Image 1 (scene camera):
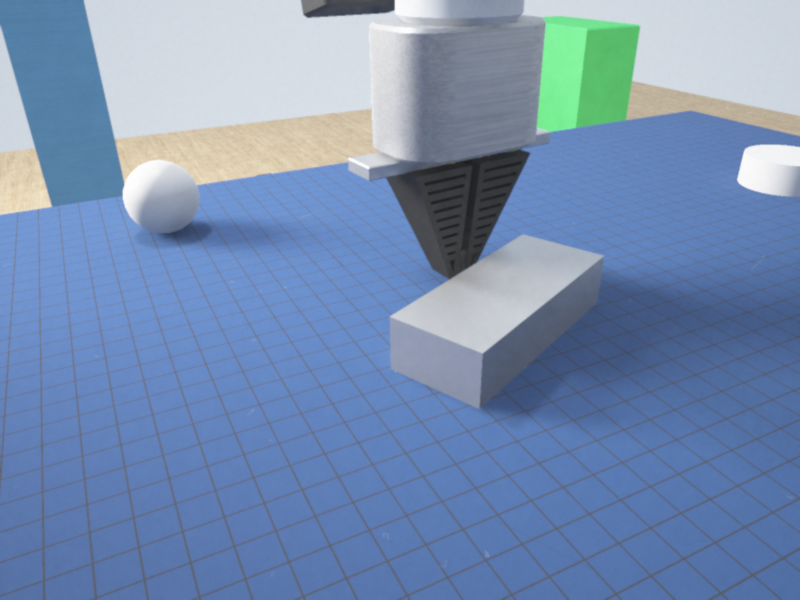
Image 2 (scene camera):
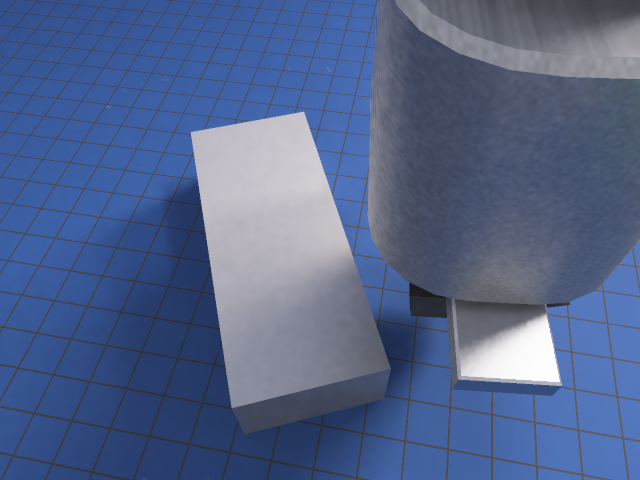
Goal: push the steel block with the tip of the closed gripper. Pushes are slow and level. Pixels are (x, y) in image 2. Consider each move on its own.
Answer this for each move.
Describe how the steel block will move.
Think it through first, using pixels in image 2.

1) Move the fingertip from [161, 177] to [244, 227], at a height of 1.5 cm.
Center of mass: [278, 253]
The line of the push goes through the center of mass.
The fingertip meets that side 50° from head-on, so it slides along it, and the force ends up left of the center of mass.
That turns it clockwise.
Answer: It slides, and turns clockwise by about 20° (seen from above).

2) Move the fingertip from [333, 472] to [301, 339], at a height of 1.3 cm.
Center of mass: [278, 253]
Looking along the push, its line passes 0.1 cm right of the center of mass.
That leaves almost no lever to turn it.
Answer: It slides along with almost no turn.

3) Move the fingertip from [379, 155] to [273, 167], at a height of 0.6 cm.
Center of mass: [278, 253]
Looking along the push, its line passes 4.5 cm right of the center of mass.
Pushing on the right turns it counterclockwise.
Answer: It slides, and turns counterclockwise by about 25° (seen from above).

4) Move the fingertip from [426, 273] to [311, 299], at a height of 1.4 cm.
Center of mass: [278, 253]
Looking along the push, its line passes 2.1 cm left of the center of mass.
Pushing on the left turns it clockwise.
Answer: It slides, and turns clockwise by about 20° (seen from above).

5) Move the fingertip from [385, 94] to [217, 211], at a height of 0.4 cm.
Center of mass: [278, 253]
Looking along the push, its line passes 3.4 cm right of the center of mass.
Pushing on the right turns it counterclockwise.
Answer: It slides, and turns counterclockwise by about 45° (seen from above).
